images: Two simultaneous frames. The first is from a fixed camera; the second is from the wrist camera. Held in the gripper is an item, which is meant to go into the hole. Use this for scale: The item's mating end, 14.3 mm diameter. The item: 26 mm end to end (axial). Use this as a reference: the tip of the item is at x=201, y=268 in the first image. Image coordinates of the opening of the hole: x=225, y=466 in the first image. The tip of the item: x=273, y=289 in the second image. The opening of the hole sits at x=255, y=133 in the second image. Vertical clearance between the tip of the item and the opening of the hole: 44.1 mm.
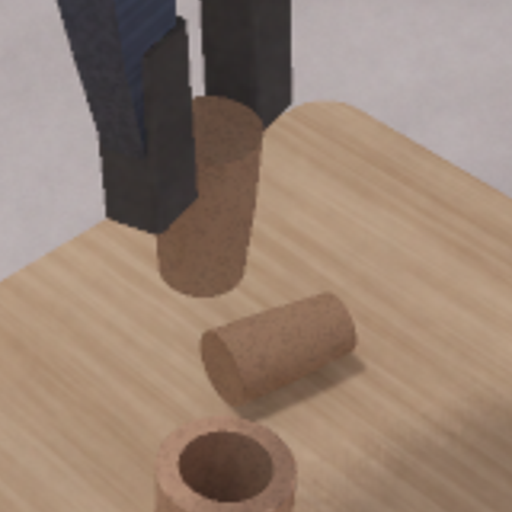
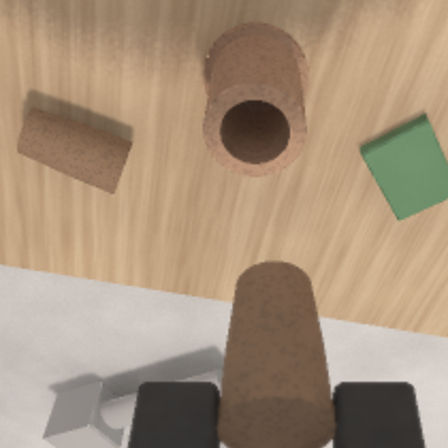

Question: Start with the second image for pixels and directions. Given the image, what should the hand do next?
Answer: Move the item 3.5 mm left and 3.8 mm to the near side. Then guide it straight in.
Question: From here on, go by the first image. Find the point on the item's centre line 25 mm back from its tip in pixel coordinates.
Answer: x=206, y=133
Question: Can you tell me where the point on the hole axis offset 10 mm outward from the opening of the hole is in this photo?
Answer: x=228, y=424
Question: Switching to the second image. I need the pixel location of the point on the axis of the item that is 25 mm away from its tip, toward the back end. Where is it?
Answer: x=276, y=426
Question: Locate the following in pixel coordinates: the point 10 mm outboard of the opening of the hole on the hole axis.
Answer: x=254, y=157
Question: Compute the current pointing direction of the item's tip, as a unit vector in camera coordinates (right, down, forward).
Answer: [-0.02, -0.69, 0.72]
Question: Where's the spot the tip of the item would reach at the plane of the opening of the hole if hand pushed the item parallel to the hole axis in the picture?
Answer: x=271, y=149
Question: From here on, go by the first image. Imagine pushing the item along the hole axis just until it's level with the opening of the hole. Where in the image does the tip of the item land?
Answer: x=193, y=469
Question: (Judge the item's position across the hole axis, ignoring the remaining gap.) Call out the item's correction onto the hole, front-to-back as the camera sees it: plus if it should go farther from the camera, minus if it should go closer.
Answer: +1.1 mm
